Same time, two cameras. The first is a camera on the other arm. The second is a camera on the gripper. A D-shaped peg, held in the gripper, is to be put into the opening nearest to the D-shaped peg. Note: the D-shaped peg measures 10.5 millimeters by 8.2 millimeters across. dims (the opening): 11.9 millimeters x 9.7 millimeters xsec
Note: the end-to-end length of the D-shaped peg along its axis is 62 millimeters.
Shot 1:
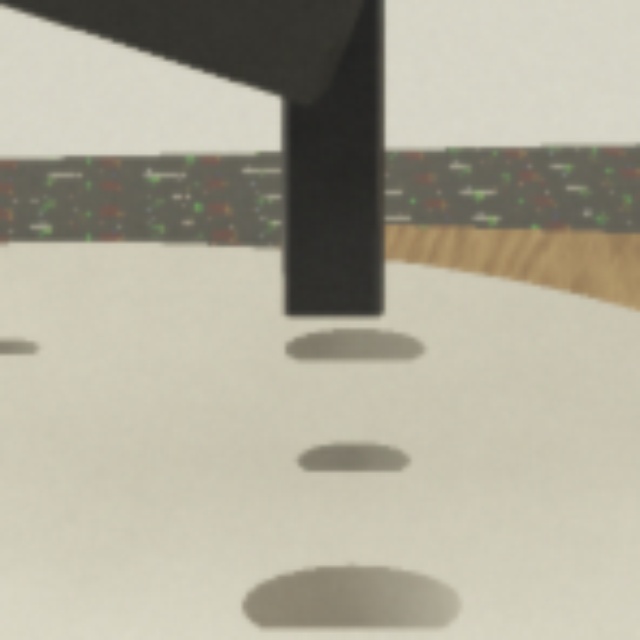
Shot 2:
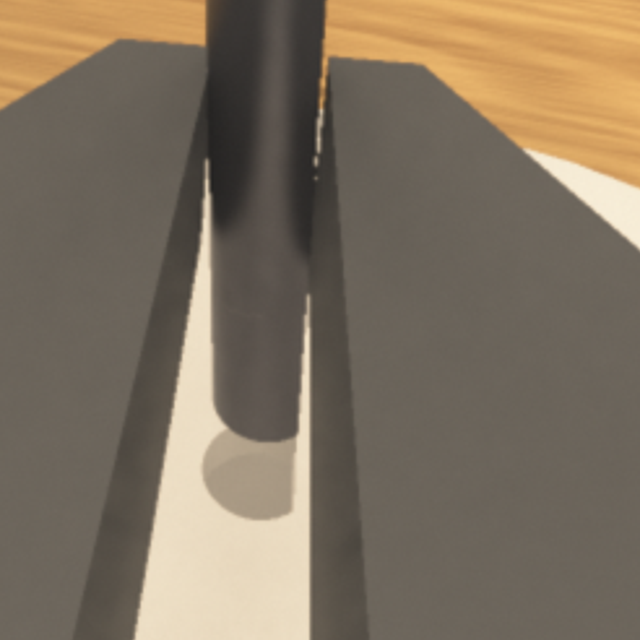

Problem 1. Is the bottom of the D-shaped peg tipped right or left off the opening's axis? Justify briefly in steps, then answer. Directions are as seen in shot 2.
Bottom at (268, 395)
30 mm back along its center line: (276, 166)
If it were straight, that would be at (291, 167)
The difference has a component of 14.9 px left
At about 13.01 px/mm, that's 14.9 / 13.01 = 1.1 mm
Its rear end leans asin(1.1 / 30) = 2° that way, so its bottom points right
So: right
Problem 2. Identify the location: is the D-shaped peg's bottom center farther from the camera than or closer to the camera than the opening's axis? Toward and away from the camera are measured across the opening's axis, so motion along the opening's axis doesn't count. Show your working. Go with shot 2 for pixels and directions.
Shot 2: bottom at (268, 395), opening at (259, 468)
Shot 1: bottom at (333, 311), opening at (353, 460)
Let g be the gap along the axis, d the offset away from shot 2's camera, and s the offset to the right in shot 2
s ≈ 0.1 mm
In shot 2 it looks 6.8 mm out along the axis: 0.53 g + 0.85 d = 6.8
In shot 1 it looks 15.2 mm out along the axis: 0.95 g - 0.01 d - 0.32 s = 15.2
Solving: g = 16.0 mm, d = -2.0 mm
So: closer
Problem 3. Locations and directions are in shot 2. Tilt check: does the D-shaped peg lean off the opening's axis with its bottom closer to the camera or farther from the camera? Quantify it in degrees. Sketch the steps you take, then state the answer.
Bottom at (268, 395)
30 mm back along its center line: (276, 166)
If it were straight, that would be at (291, 167)
The difference has a component of 0.2 px farther from the camera
At about 9.15 px/mm, that's 0.2 / 9.15 = 0.0 mm
Its rear end leans asin(0.0 / 30) = 0° that way
So: 0°
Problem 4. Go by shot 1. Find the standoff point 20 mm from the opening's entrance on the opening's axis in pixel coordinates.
(353, 273)
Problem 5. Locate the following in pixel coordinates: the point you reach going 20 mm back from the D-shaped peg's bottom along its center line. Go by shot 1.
(333, 114)
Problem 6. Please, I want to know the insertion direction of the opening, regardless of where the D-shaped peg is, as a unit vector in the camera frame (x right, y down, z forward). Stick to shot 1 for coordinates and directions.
[0.01, 0.91, 0.42]
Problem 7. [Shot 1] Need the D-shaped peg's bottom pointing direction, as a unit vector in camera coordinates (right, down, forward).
[0.00, 0.92, 0.39]
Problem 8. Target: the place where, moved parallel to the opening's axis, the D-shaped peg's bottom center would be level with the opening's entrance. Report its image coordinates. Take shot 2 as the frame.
(259, 486)
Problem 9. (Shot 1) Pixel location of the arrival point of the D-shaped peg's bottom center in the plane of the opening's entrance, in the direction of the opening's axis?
(334, 460)
